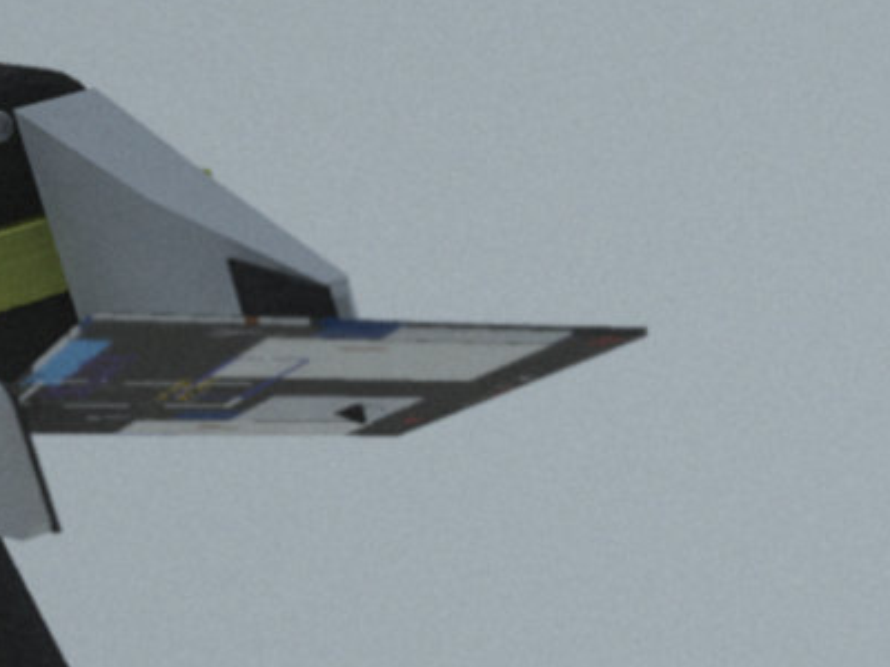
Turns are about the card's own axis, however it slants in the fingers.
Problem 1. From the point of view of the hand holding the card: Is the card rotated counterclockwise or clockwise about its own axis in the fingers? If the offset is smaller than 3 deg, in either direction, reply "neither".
Counterclockwise
